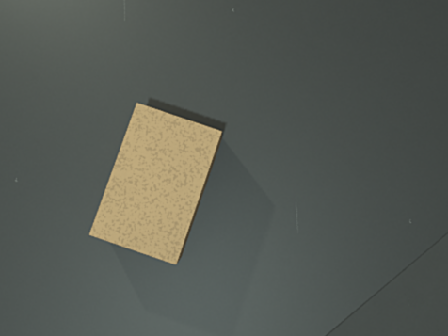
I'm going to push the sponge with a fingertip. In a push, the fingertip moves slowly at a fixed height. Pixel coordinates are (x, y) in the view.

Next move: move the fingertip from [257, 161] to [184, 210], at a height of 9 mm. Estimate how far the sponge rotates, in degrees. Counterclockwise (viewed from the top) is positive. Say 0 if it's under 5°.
-16
